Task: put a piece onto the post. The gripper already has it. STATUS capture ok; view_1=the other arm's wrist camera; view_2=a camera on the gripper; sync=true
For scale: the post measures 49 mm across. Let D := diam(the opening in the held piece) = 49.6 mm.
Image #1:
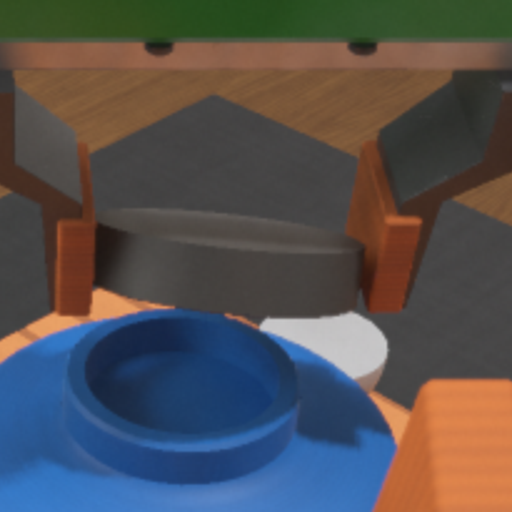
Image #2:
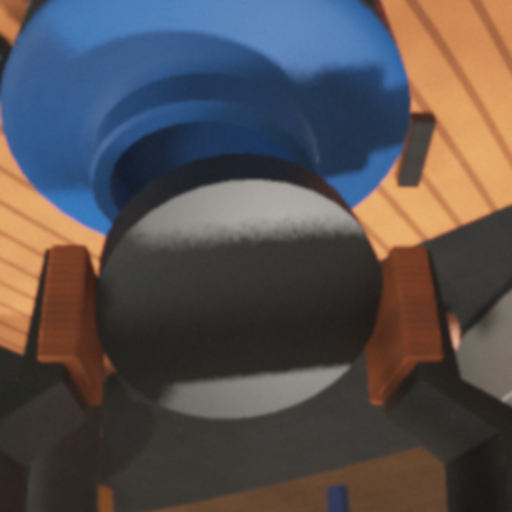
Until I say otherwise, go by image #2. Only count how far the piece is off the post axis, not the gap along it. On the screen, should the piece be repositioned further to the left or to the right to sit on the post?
It should be repositioned further to the left.

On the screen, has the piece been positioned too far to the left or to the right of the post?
It has been positioned too far to the right.

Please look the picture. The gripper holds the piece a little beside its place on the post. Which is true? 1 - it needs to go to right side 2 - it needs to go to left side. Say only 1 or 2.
2

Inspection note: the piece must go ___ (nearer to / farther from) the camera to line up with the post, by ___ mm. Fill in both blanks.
Nearer to, 2 mm

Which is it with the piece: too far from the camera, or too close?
Too far from the camera, 2 mm.

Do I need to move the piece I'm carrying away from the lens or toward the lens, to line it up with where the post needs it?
I need to move it toward the lens.

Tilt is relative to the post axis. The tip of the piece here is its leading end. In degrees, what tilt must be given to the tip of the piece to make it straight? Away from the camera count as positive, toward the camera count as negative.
-23°

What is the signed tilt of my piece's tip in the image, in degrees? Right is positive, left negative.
-6°
